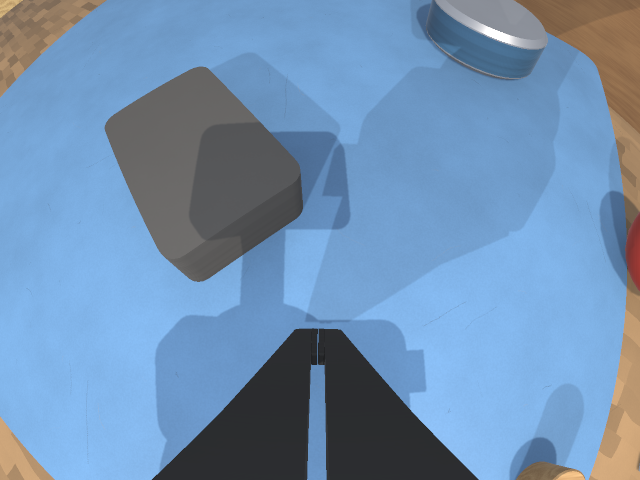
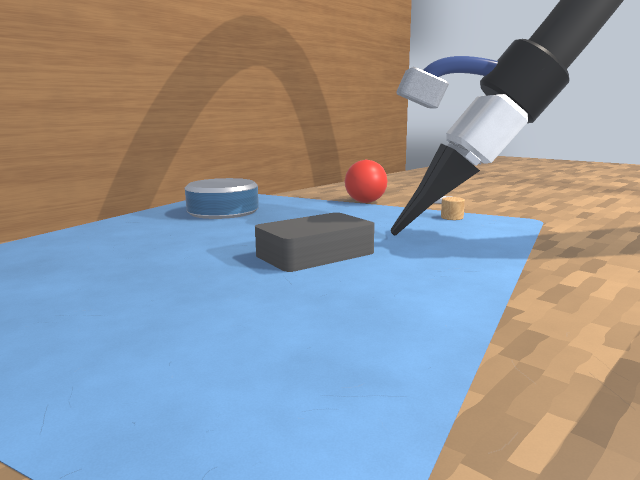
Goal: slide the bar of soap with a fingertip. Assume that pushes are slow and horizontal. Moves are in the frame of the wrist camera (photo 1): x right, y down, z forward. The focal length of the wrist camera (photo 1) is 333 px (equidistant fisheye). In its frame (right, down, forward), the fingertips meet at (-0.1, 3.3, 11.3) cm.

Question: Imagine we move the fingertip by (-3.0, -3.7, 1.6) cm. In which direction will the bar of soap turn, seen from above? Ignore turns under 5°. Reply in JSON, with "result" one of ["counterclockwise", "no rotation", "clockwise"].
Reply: {"result": "no rotation"}

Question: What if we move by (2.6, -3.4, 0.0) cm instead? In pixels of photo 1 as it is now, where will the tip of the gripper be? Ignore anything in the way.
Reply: (392, 236)
